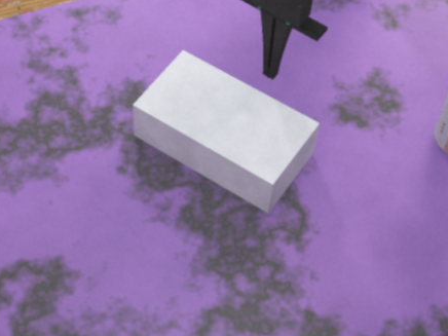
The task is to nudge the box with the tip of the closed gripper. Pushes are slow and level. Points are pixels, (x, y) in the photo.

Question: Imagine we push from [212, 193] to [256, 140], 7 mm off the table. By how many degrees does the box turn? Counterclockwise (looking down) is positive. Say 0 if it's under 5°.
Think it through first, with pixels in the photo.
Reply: In the photo, it goes mostly up.
The center of mass is at [224, 129]. Projected to the push's height, it's at [223, 140].
The push's line passes right of the center of mass.
Pushing up, right of the center of mass, turns it counterclockwise.
Answer: 34
